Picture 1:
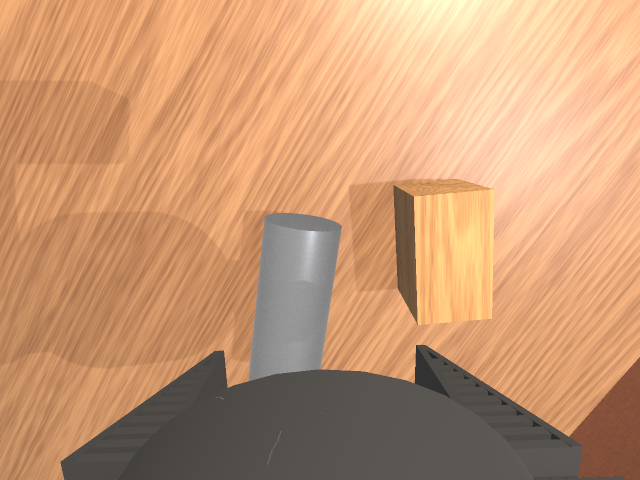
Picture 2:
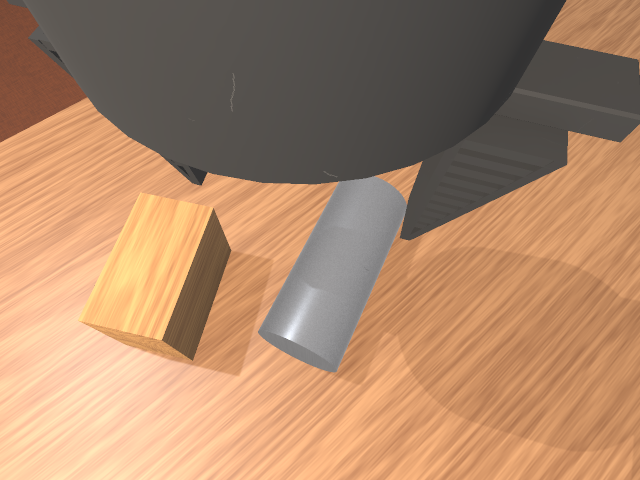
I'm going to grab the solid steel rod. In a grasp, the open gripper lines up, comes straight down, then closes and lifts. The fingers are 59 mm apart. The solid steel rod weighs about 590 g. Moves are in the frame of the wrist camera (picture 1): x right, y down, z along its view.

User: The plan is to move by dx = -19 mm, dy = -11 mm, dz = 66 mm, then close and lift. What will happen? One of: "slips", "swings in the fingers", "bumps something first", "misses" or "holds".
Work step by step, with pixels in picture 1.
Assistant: Open fingertips: [218, 302] and [341, 298]
Their height above the table: 15 mm
Way in: clear.
The fingers overlap it by 20 mm from their tips.
Width at the pads: 36 mm
Once gripped, the pads press on it about 5° from head-on.
Weight: about 590 g
Center of mass: [293, 303], 1 mm horizontally from the middle of where it's gripped
The pads can hold that.
Answer: holds

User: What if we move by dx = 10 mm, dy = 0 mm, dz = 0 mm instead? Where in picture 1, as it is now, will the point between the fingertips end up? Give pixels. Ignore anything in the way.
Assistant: [354, 367]

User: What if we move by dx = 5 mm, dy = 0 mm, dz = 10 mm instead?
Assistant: [336, 358]

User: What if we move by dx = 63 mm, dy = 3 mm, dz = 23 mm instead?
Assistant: [490, 356]

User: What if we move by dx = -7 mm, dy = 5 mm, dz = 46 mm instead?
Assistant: [303, 343]

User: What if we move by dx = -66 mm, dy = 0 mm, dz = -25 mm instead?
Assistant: [56, 400]

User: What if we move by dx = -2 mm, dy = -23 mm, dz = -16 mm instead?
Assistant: [311, 302]

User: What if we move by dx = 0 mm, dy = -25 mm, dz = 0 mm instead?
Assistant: [320, 286]

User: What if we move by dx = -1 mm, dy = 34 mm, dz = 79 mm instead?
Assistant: [317, 385]
